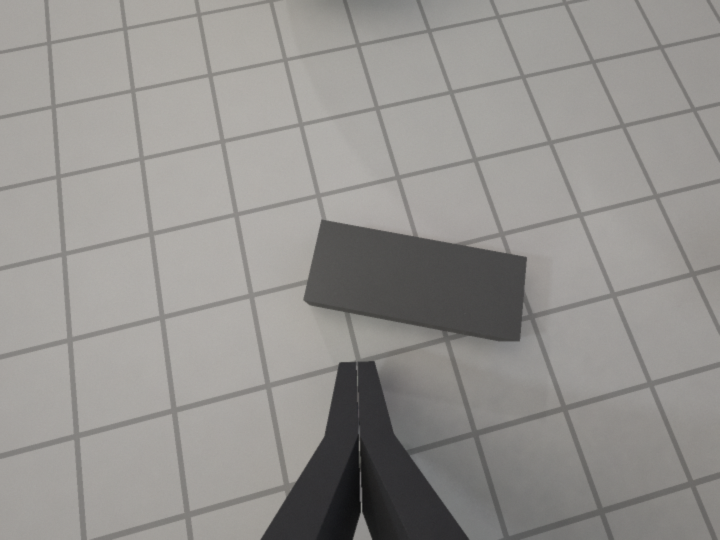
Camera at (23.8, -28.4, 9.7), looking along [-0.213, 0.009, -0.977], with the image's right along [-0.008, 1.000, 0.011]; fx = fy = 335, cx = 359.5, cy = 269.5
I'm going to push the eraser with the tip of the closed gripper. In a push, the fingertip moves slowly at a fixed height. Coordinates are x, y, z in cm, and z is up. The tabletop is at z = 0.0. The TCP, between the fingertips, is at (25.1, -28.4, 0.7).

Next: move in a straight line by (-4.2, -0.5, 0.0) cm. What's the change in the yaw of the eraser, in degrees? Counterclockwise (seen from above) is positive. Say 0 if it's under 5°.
-42
